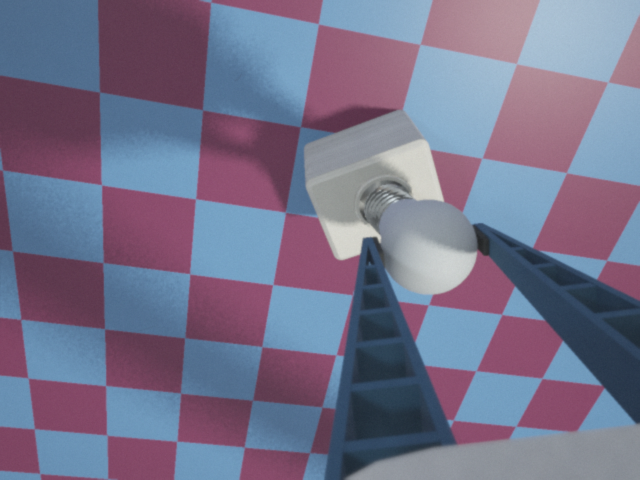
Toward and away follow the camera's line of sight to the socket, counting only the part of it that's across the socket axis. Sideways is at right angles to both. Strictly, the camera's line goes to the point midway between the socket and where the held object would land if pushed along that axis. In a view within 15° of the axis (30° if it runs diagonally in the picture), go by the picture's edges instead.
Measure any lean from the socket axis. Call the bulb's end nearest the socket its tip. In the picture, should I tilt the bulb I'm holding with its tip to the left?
No

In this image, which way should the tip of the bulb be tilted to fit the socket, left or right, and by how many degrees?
Right, 12 degrees

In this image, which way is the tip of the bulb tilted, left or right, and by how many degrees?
Left, 12 degrees
